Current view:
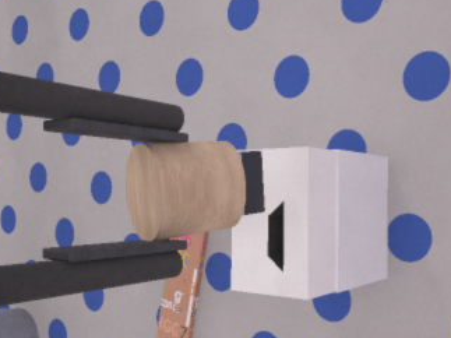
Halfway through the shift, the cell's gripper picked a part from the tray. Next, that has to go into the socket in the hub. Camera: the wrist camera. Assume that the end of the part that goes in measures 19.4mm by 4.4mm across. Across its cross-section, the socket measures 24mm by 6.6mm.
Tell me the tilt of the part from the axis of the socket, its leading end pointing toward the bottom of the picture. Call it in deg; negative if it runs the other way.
-5
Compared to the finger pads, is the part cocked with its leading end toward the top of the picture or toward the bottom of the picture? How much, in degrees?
Up, 6 deg
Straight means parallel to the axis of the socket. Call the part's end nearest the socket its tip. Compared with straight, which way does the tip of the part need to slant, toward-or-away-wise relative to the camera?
Away from the camera
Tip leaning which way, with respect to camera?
Toward the camera.
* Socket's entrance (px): [275, 236]
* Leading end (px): [259, 181]
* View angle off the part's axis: 48 deg
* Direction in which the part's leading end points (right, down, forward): [0.68, -0.10, 0.73]
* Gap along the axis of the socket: 9 mm
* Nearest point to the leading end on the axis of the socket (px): [258, 238]
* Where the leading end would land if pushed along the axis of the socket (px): [275, 182]
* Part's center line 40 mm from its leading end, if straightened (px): [164, 177]
